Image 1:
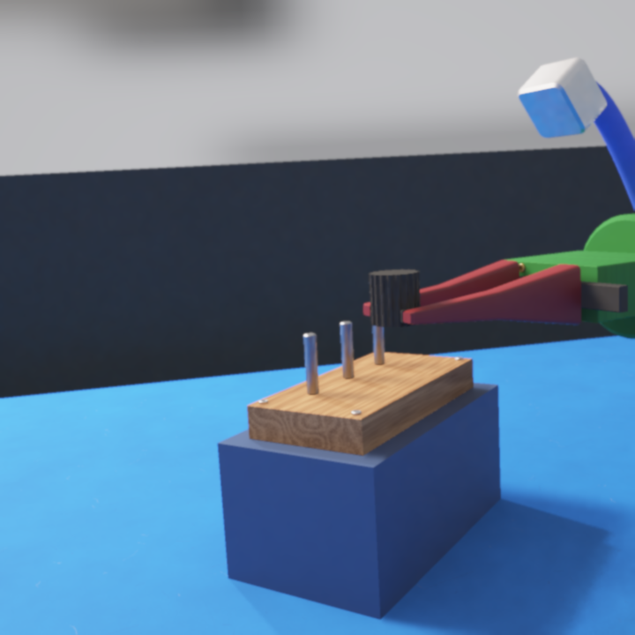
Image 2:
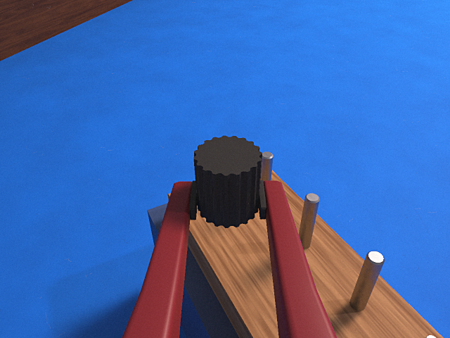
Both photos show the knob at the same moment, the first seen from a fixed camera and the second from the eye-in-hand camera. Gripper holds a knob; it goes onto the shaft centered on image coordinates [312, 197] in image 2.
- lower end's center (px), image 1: (396, 323)
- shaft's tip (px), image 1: (345, 322)
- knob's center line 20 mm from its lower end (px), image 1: (394, 280)
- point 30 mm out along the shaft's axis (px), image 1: (342, 262)
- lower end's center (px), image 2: (228, 205)
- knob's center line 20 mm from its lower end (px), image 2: (227, 163)
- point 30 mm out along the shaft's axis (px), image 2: (324, 132)
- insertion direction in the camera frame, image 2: [0.01, 0.79, 0.61]
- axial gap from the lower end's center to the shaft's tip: 2.5 mm
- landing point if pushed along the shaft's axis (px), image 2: (228, 210)
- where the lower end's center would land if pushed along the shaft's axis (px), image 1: (396, 328)
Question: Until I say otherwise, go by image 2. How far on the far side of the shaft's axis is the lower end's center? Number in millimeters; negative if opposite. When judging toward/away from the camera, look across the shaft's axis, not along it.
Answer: -12.3
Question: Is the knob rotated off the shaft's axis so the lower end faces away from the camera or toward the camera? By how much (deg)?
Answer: 0°
